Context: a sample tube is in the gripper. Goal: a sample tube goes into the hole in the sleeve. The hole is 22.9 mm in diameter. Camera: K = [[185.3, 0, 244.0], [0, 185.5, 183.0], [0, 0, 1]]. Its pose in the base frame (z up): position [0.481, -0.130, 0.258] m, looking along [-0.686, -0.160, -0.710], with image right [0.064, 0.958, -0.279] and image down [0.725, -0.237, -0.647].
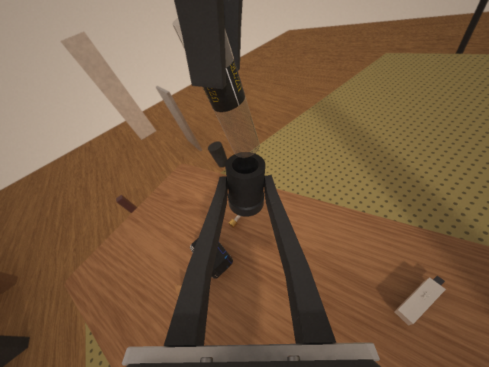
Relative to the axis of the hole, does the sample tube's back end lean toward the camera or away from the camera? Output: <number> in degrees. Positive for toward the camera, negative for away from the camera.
+8
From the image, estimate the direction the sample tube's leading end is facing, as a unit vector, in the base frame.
[-0.14, 0.01, -0.99]
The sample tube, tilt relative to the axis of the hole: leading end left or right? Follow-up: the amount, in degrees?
right, 15°
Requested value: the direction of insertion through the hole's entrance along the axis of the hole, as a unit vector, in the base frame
[-0.01, -0.26, -0.97]
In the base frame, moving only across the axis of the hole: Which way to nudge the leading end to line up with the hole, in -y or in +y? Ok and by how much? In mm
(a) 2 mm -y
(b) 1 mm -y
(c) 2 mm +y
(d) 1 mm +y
a
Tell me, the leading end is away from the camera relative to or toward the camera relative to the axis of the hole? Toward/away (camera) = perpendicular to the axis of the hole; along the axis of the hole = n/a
away
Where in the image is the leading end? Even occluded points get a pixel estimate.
(246, 148)
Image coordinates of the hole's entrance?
(245, 164)
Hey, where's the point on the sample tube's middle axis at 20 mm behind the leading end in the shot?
(239, 128)
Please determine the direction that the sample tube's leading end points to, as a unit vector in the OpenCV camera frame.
[0.28, 0.54, 0.80]
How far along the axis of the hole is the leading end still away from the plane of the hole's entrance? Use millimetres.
15 mm
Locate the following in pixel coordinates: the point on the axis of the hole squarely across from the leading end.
(245, 150)
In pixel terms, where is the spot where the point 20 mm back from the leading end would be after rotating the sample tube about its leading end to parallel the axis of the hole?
(246, 125)
